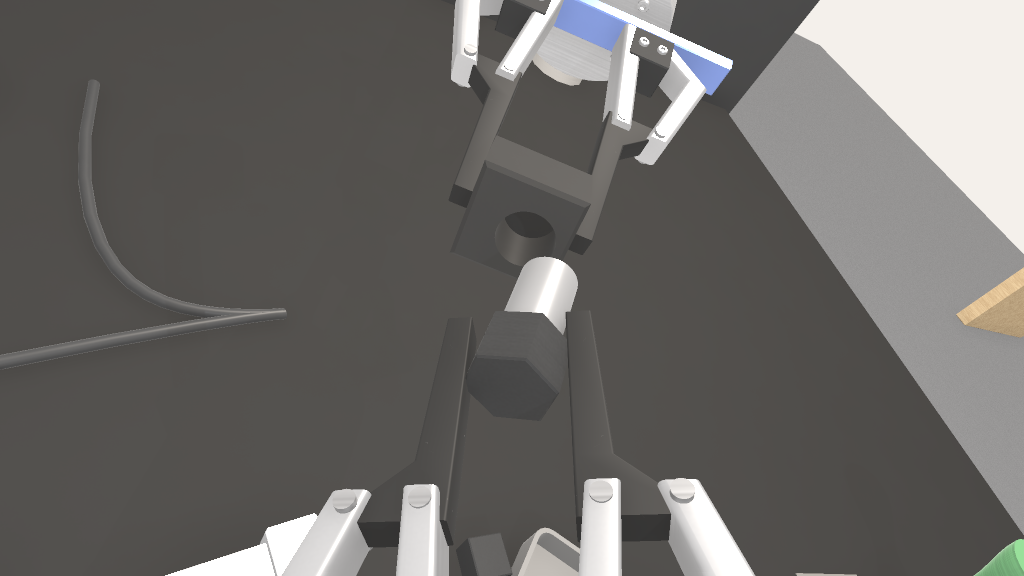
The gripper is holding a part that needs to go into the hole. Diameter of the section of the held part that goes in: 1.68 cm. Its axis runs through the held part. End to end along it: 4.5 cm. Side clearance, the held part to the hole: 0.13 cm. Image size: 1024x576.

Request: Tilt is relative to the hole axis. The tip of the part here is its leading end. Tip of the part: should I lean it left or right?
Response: Left.

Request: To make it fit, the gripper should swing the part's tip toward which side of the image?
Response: Left

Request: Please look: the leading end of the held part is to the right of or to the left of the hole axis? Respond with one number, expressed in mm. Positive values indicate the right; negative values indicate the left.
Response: 9.5

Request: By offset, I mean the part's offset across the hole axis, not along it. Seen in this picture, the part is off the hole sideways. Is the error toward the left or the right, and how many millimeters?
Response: Toward the right, 9.5 mm

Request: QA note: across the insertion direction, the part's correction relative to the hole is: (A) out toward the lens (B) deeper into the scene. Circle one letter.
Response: A

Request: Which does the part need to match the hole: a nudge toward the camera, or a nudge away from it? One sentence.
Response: It needs a nudge toward the camera.

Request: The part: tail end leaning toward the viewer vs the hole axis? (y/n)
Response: No

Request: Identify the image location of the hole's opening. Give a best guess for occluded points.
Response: [525, 239]

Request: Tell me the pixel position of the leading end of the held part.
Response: [550, 277]

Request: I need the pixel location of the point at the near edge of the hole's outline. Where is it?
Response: [530, 212]

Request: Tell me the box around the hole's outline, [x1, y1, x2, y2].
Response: [494, 211, 556, 266]

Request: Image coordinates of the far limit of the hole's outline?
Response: [520, 266]

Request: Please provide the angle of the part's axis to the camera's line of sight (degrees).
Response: 40°

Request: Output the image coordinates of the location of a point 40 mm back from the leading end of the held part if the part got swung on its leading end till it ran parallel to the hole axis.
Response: [537, 363]

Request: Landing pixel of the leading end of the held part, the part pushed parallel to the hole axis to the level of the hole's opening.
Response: [554, 248]

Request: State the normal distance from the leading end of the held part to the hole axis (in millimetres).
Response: 9.6 mm
